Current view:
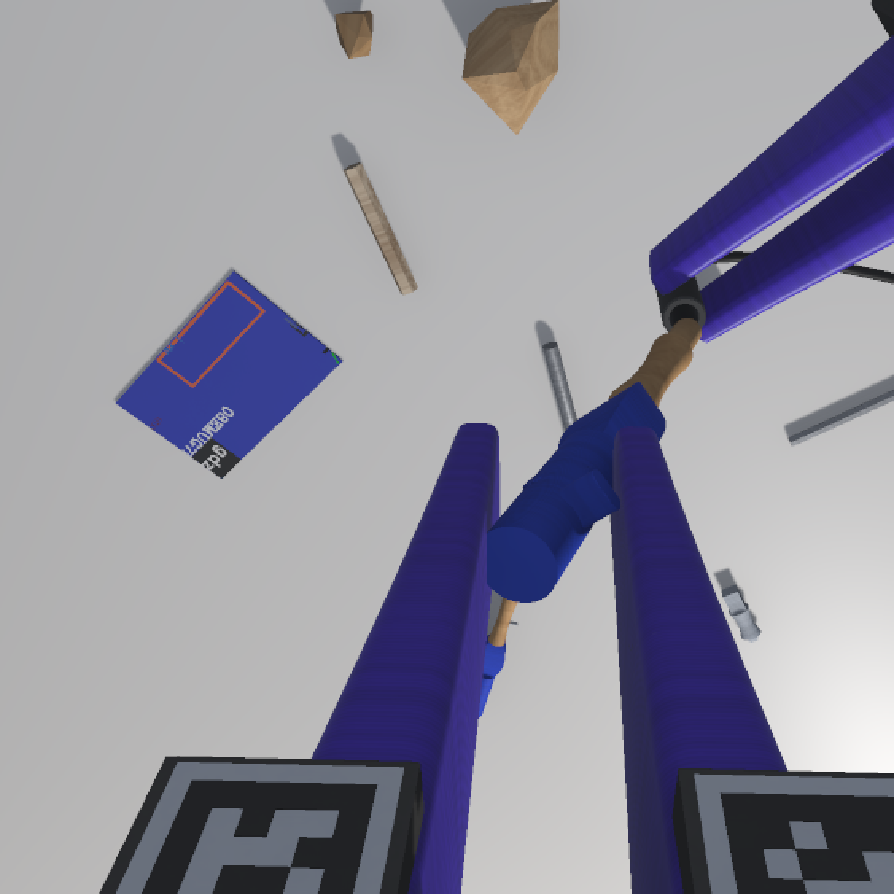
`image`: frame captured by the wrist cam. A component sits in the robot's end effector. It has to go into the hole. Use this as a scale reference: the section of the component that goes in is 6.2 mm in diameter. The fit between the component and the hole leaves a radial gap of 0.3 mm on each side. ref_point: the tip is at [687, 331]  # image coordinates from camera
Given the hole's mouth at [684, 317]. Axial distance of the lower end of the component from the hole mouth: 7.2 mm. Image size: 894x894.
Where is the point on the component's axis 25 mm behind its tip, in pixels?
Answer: [662, 366]
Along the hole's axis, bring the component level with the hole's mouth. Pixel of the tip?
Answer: [684, 317]
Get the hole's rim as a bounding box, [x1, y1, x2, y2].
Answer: [669, 303, 699, 331]
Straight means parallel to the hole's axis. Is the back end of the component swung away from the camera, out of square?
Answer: No
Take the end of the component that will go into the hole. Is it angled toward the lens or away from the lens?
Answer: Away from the lens
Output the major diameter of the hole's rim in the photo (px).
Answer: 31
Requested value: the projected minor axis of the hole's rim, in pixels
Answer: 27
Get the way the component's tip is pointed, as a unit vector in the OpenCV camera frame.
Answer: [0.33, -0.37, 0.87]
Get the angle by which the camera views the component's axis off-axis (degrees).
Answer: 19.2
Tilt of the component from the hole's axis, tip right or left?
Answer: right
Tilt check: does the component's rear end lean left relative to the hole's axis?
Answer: yes
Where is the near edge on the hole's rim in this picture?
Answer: [680, 304]
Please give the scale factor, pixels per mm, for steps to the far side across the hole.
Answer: 4.0
